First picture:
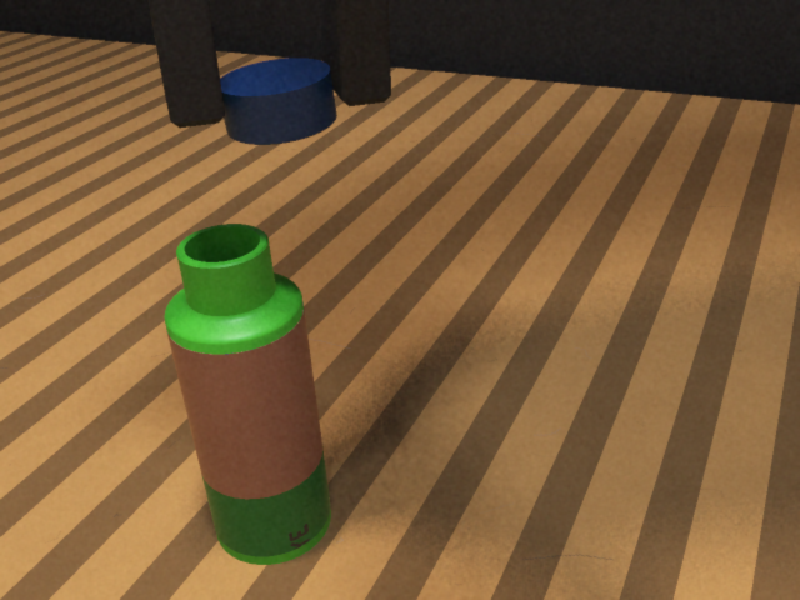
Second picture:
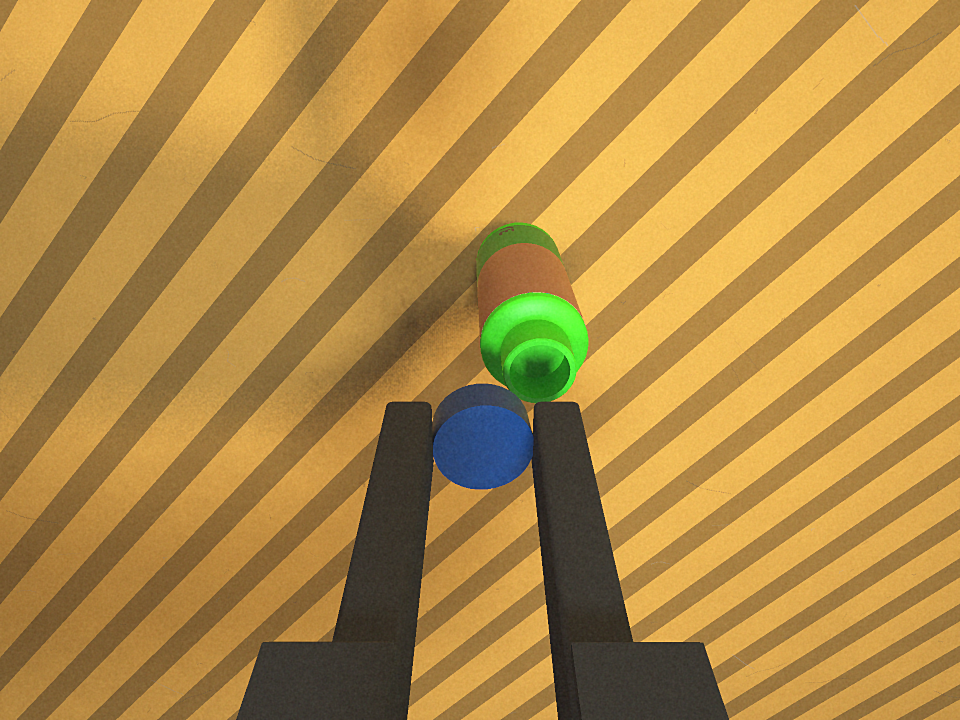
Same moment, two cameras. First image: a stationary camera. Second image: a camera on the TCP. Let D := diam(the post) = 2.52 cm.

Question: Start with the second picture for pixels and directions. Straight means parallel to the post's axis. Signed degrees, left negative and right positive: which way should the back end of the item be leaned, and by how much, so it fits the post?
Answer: -3°
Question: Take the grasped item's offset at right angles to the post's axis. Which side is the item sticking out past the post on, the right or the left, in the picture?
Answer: left
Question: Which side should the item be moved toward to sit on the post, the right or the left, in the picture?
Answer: right
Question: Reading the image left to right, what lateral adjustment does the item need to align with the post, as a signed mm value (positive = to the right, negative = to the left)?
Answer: +20.7 mm
